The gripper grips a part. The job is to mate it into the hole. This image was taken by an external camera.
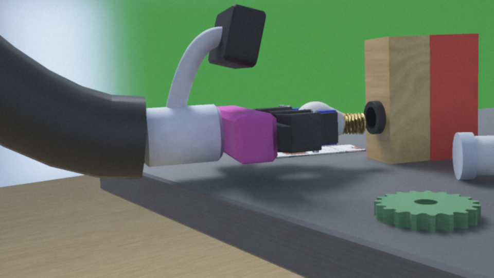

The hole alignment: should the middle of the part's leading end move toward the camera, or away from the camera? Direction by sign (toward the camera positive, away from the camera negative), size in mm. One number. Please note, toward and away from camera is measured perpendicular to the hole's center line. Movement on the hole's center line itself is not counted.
-9.4
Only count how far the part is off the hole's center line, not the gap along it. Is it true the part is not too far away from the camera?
Yes
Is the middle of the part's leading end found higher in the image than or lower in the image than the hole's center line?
lower
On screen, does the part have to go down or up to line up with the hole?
Up
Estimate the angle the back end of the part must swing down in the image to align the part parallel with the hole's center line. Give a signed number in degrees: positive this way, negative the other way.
5
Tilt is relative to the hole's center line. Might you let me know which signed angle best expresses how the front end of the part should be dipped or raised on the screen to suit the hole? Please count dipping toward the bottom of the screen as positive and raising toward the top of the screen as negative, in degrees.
-5°
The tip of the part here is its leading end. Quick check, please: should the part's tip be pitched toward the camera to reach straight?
No
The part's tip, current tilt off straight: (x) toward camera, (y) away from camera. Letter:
x
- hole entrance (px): [370, 117]
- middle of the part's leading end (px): [362, 123]
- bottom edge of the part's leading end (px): [362, 133]
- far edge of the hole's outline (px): [365, 118]
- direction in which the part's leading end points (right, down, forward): [1.00, 0.01, 0.09]
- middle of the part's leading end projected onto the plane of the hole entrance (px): [376, 122]
